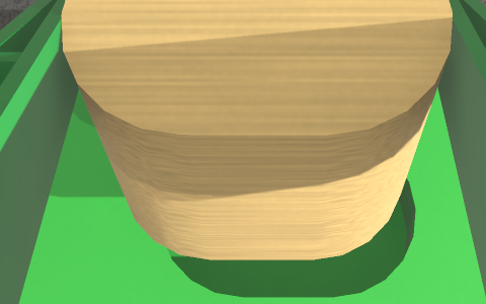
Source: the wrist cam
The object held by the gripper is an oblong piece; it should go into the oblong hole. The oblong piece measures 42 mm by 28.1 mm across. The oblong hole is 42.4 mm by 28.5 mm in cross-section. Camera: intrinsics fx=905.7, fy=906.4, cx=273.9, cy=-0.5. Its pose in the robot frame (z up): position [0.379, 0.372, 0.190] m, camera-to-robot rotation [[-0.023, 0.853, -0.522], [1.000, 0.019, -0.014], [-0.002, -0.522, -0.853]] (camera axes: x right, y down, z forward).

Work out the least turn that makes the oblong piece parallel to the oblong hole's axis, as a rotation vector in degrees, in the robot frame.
[0, 0, 0]
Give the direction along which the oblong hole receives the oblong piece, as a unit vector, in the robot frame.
[0.00, 0.00, -1.00]
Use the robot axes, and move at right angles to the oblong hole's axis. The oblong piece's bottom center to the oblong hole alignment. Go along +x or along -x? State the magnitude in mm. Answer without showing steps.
+x, 0.7 mm
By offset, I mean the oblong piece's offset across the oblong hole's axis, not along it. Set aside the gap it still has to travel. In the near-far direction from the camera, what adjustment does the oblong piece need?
Move it nearer the camera.
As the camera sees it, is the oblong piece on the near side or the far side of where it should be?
the far side
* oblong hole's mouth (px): [287, 208]
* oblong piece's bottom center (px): [262, 165]
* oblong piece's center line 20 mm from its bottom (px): [260, 109]
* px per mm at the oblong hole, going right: 6.0
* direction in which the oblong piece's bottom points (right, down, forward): [0.00, 0.52, 0.85]
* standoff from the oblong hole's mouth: 17.4 mm
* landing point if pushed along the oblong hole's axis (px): [263, 203]
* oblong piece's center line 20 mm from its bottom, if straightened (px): [260, 109]
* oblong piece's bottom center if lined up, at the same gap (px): [288, 170]
